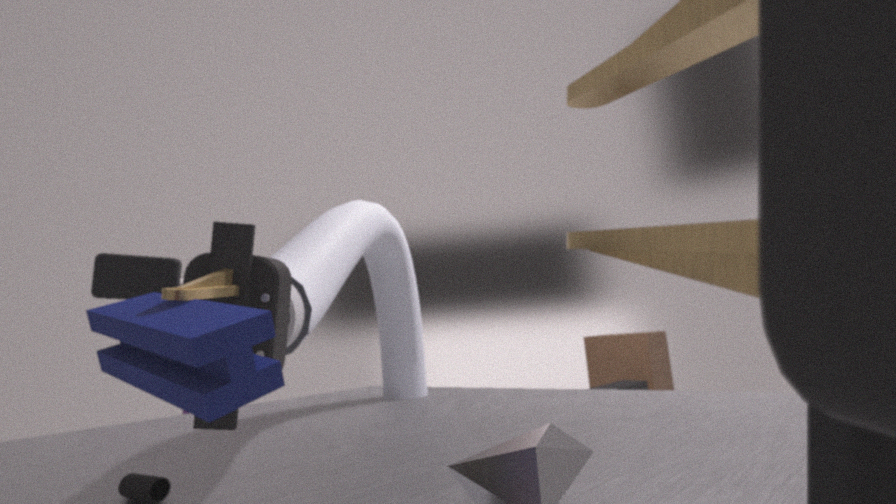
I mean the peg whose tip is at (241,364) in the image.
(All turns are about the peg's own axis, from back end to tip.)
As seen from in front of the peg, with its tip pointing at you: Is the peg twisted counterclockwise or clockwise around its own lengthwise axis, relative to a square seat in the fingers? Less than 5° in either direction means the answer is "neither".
Counterclockwise

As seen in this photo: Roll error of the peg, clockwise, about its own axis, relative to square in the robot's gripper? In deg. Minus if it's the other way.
-17

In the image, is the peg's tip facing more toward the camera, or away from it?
Toward

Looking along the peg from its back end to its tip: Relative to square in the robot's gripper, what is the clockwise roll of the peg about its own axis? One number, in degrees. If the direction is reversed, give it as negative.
17

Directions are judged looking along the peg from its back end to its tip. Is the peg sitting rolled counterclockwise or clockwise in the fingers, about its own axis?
Clockwise
